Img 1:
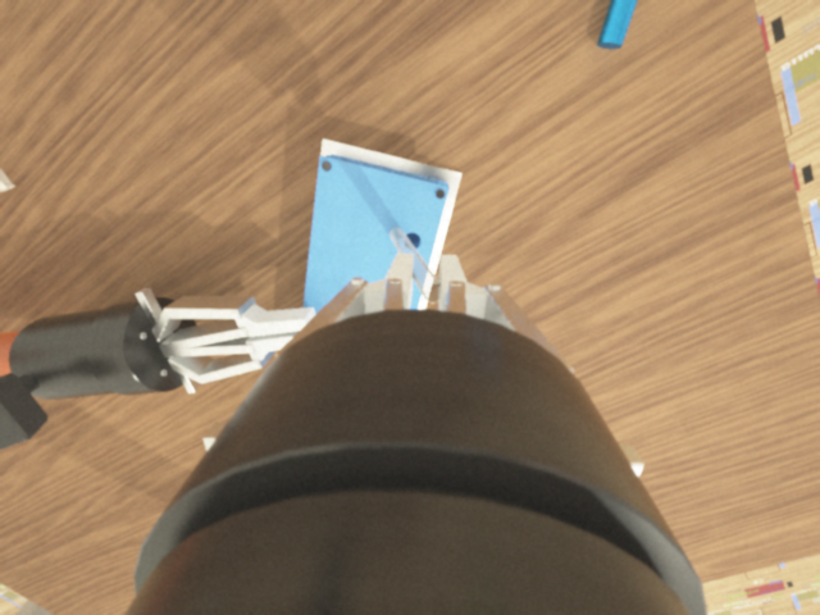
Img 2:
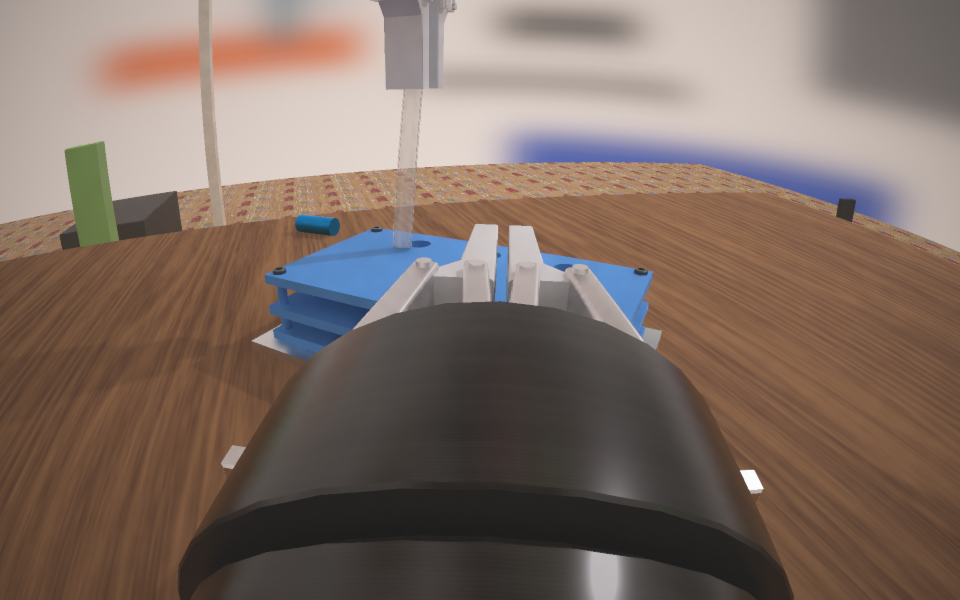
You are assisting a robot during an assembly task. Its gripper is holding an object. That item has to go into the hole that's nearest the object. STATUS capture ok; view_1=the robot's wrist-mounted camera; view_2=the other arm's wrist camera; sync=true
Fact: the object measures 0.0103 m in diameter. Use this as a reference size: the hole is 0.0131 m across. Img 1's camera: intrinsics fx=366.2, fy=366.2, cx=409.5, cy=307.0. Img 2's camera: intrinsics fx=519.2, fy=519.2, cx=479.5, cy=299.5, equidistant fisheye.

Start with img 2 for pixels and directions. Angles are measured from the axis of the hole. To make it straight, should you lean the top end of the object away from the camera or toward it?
toward
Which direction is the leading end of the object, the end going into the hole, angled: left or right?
left
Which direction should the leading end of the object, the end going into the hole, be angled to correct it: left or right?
right
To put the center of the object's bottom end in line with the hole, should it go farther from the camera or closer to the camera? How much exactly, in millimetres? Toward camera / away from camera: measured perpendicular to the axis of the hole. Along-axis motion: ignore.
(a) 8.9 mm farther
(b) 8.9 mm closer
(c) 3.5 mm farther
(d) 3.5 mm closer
a
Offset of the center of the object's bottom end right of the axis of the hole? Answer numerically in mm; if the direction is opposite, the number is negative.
-9.3
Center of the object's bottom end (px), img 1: (396, 234)
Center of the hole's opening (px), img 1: (412, 241)
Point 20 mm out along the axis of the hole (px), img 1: (410, 248)
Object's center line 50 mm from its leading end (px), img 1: (408, 253)
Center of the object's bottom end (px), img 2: (402, 247)
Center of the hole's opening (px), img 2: (419, 243)
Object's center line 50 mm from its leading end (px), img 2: (408, 153)
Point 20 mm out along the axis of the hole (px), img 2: (418, 208)
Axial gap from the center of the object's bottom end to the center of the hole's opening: 1.3 mm
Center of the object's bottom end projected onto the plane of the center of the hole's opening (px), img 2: (402, 249)
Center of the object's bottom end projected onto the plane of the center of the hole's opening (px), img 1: (396, 233)
